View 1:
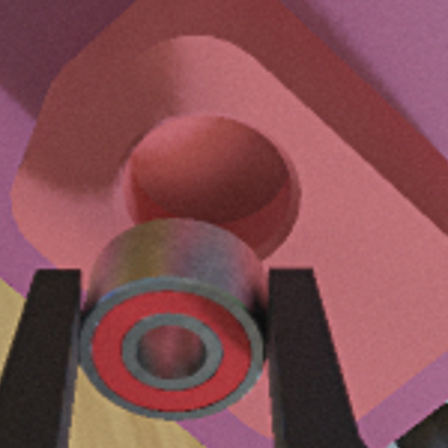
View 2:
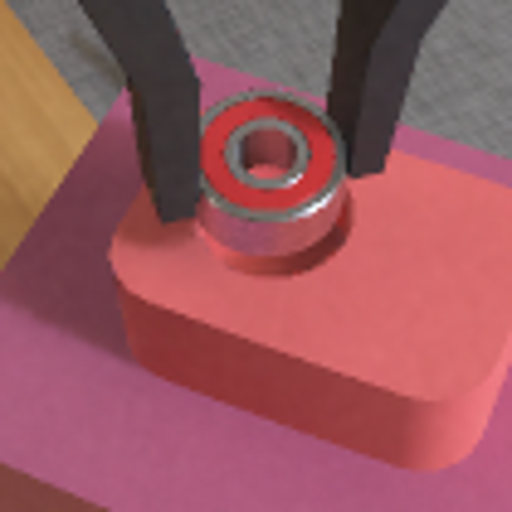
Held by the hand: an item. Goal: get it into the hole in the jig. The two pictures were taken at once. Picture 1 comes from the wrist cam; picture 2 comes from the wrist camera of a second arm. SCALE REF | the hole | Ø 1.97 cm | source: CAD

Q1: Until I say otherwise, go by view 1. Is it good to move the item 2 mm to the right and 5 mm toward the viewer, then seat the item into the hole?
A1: Not yet. Swing the item's tail end 6 degrees toward the viewer, pivoting on its leading end. Then make that move, and slide it straight in.
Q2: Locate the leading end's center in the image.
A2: (178, 289)
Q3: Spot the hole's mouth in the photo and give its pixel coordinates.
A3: (206, 195)
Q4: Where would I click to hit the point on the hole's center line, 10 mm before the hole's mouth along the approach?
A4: (200, 249)
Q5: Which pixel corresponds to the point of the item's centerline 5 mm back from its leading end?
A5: (174, 325)
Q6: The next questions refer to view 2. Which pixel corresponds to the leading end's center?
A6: (266, 189)
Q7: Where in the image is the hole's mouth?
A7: (272, 210)
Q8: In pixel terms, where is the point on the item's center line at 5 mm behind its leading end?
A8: (266, 168)
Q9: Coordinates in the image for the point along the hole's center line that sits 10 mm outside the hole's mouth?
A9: (270, 165)
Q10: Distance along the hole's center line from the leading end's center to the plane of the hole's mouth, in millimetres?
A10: 11 mm
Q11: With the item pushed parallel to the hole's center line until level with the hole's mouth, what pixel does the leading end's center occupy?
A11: (268, 240)
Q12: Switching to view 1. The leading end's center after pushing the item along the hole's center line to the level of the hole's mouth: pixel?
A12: (187, 227)
